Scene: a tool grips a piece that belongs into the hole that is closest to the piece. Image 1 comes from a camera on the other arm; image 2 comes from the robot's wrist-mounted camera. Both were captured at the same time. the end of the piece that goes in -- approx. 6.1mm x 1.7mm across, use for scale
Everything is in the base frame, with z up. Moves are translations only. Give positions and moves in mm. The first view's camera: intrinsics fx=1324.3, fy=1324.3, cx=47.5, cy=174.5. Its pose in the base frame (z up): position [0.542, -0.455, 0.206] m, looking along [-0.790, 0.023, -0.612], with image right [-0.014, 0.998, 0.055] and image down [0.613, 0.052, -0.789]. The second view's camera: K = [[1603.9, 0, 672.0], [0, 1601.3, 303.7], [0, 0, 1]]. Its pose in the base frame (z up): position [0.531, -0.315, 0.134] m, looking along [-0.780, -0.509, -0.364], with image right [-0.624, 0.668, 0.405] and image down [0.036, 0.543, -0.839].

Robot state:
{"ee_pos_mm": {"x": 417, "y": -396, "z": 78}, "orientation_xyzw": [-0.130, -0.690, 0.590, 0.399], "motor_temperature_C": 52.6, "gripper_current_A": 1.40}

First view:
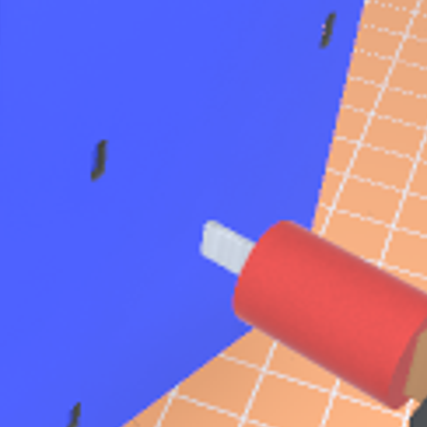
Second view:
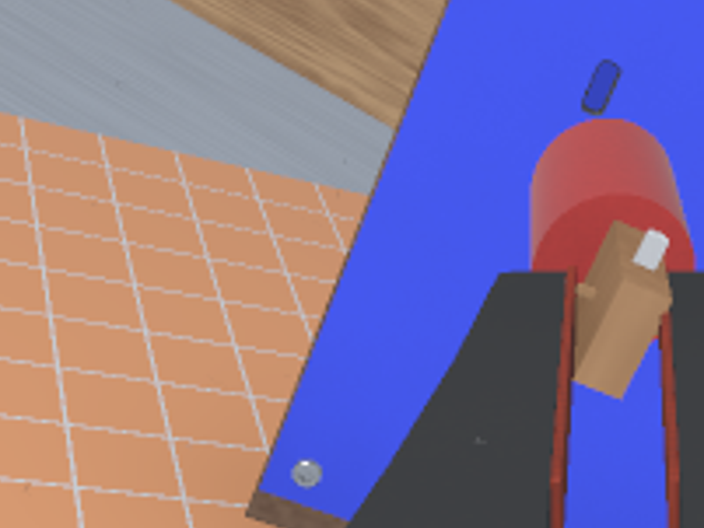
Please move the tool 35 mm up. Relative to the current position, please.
{"x": 0, "y": 0, "z": 35}
